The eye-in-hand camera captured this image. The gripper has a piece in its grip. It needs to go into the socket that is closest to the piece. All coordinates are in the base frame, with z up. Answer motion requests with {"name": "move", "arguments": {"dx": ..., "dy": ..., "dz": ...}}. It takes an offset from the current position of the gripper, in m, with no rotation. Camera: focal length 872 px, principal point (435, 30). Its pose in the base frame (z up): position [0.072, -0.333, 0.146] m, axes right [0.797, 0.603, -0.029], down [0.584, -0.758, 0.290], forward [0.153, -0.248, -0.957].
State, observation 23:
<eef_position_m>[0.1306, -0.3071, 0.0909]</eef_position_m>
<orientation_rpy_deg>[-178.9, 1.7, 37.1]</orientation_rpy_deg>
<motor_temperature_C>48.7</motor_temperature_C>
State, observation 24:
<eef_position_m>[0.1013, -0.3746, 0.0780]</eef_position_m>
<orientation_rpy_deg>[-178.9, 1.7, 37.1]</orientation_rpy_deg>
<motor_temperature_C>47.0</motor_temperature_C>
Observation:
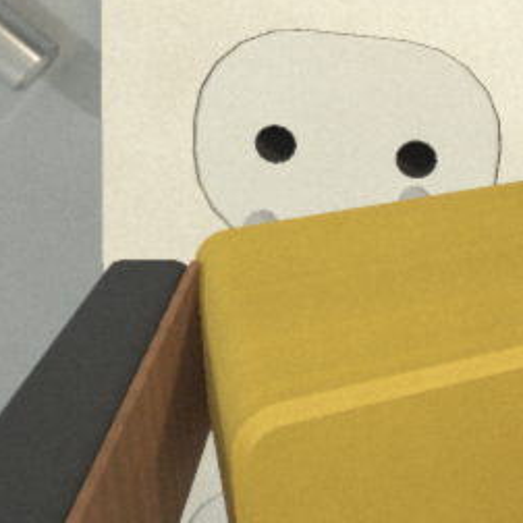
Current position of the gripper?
[0.1013, -0.3746, 0.0780]

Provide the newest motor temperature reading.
47.0 C

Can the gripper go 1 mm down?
{"name": "move", "arguments": {"dx": 0.0000, "dy": 0.0000, "dz": -0.0010}}

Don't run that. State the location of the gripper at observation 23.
[0.1306, -0.3071, 0.0909]

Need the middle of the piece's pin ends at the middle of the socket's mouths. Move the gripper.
{"name": "move", "arguments": {"dx": -0.0019, "dy": 0.0017, "dz": -0.0120}}
